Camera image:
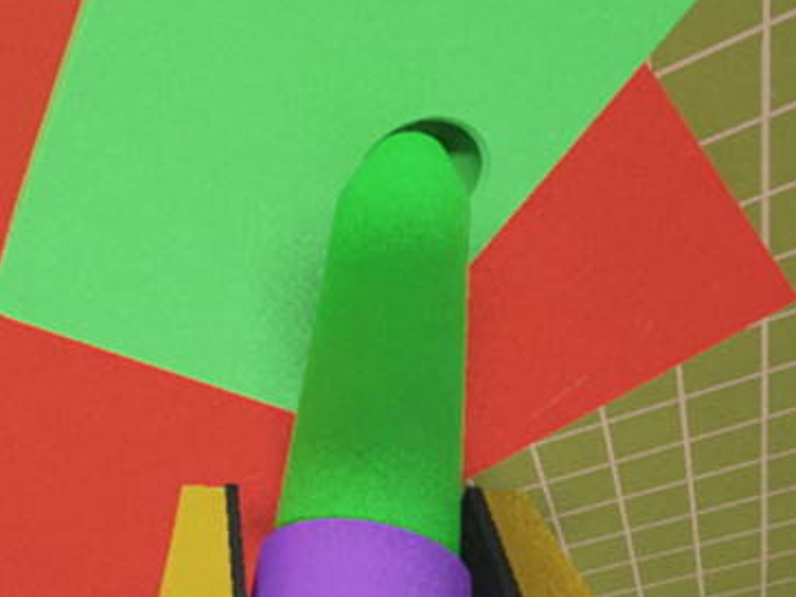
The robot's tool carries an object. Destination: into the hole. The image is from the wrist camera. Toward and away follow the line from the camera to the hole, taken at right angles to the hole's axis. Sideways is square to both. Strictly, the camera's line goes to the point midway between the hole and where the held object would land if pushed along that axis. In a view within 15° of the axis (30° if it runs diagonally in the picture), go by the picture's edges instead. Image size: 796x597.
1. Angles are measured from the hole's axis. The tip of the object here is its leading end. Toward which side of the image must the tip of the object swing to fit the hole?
Left

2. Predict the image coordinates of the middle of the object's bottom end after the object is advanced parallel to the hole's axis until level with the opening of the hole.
(403, 162)

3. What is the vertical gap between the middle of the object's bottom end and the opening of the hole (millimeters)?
2.0 mm

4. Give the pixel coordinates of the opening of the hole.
(420, 182)

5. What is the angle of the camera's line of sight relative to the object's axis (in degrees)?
34.7 degrees

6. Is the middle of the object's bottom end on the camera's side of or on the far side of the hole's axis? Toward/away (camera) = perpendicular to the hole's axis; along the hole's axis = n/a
Camera's side

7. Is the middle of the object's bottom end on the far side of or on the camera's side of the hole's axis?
Camera's side

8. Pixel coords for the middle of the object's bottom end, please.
(405, 167)

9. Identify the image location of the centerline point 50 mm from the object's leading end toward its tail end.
(380, 396)

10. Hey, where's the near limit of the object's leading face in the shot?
(391, 135)
